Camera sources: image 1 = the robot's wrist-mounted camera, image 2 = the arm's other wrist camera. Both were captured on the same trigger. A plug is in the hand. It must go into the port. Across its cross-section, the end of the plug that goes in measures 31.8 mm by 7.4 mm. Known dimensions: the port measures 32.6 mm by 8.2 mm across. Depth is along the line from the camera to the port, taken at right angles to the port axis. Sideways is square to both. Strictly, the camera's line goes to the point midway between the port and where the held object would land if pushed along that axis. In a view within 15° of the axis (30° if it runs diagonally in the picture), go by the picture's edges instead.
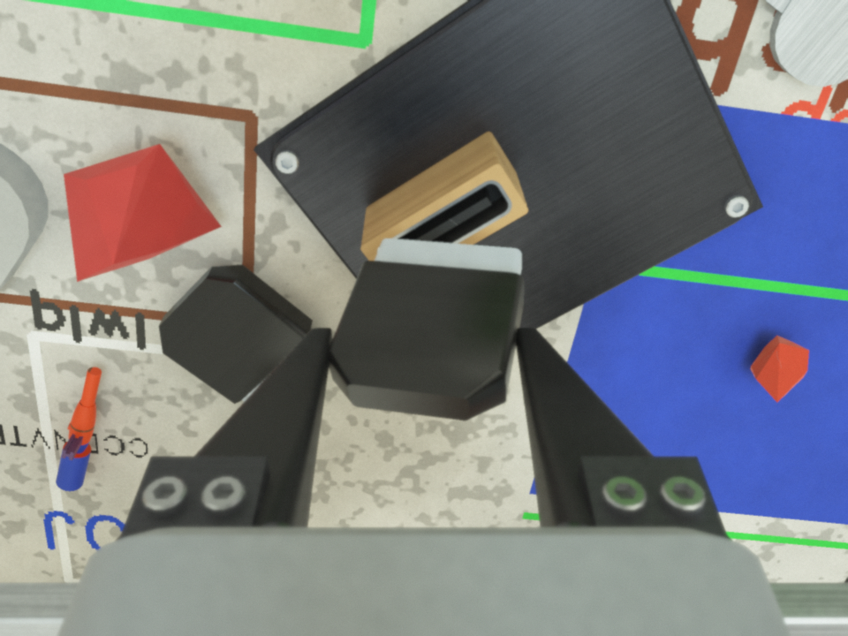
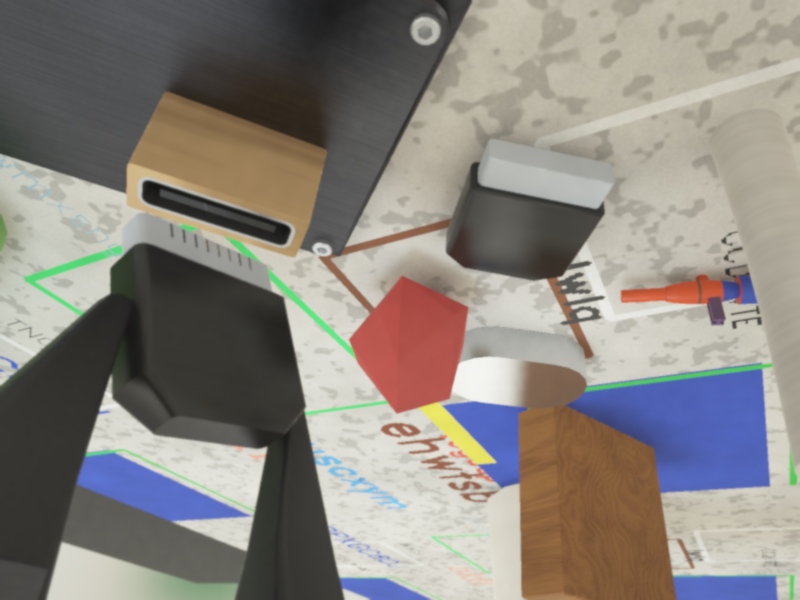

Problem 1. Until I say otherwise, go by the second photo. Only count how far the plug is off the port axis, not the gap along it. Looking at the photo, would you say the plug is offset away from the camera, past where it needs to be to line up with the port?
No
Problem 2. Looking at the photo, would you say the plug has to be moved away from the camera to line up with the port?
Yes
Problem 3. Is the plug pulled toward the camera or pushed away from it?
pulled
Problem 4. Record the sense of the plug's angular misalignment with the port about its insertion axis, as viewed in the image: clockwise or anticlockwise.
clockwise
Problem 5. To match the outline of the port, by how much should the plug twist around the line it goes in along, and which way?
Anticlockwise, 29.5°.
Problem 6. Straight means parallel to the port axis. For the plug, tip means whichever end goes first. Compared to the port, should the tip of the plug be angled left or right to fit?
Right.
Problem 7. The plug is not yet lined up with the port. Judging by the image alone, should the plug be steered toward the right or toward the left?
Toward the right
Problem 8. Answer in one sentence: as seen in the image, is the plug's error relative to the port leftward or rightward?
Its error is leftward.
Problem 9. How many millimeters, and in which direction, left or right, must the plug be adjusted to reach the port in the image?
0.8 mm, right
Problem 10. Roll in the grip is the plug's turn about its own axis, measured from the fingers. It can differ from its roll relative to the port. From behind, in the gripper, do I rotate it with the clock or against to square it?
with
